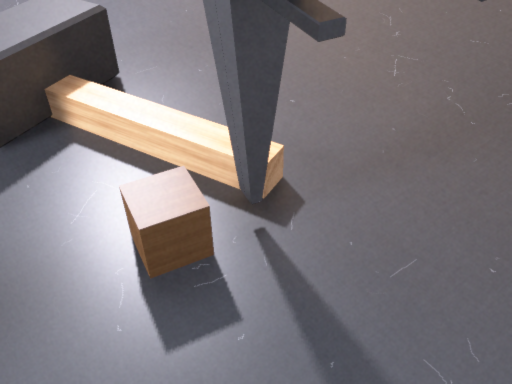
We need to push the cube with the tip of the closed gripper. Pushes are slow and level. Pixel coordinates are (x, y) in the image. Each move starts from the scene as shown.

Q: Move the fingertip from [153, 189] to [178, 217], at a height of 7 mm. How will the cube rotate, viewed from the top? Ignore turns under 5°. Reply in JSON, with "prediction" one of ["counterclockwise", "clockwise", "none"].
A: {"prediction": "clockwise"}

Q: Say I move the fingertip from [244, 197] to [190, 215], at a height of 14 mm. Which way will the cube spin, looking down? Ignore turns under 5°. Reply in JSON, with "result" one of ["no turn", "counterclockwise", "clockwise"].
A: {"result": "no turn"}

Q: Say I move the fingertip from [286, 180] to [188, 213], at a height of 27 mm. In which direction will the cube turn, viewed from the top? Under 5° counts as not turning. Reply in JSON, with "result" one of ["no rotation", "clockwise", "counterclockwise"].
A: {"result": "clockwise"}

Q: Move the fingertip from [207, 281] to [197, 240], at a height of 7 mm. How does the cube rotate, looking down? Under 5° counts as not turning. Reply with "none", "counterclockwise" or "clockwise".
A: counterclockwise

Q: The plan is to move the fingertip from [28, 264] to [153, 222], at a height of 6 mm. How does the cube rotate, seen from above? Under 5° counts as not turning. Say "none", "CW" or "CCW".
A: CW

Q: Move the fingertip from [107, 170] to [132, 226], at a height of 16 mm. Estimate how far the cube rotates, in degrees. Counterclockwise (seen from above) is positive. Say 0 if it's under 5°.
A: 36

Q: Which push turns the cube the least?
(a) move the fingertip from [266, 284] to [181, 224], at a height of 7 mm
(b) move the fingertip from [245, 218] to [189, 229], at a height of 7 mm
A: (b)

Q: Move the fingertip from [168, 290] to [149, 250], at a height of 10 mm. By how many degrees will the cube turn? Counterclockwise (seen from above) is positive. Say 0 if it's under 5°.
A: -24
